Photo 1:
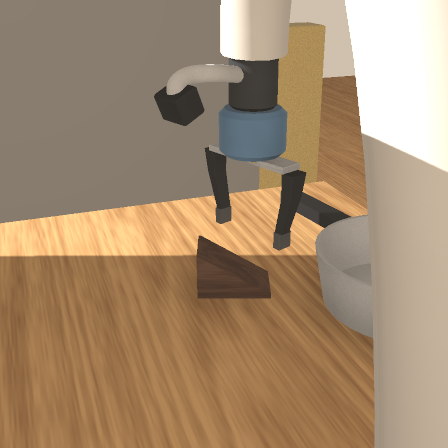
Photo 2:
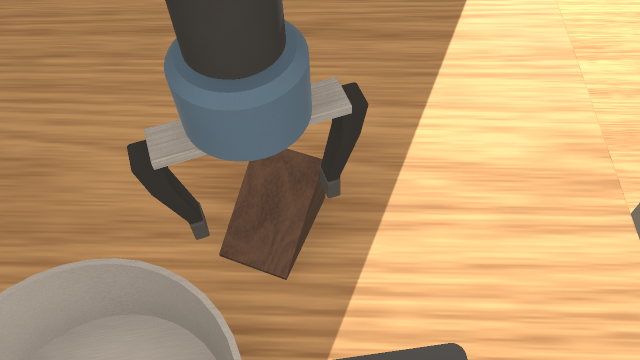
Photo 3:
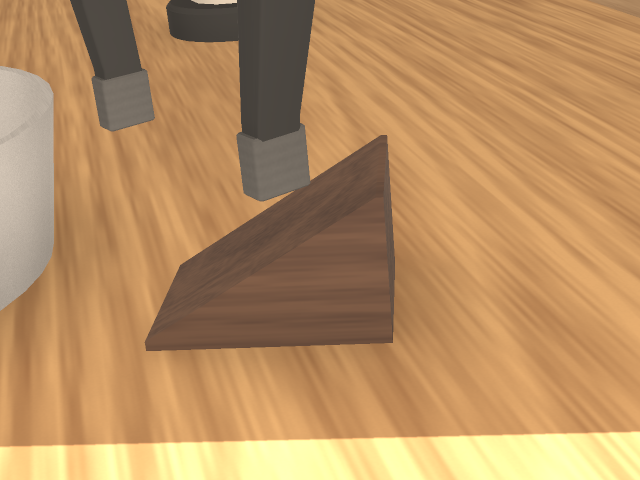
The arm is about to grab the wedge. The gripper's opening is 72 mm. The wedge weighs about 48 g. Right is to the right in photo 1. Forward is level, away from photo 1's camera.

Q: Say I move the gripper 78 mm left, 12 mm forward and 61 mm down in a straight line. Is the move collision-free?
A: No
